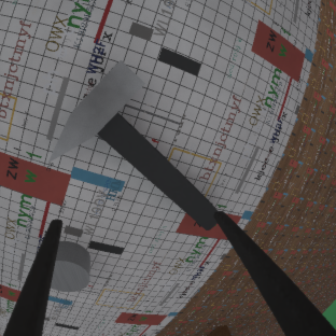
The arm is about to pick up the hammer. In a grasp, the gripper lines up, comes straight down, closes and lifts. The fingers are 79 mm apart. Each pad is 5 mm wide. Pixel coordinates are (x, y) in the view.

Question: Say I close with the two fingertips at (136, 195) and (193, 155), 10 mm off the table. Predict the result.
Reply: It swings in the fingers, since they grip too far from its center of mass.
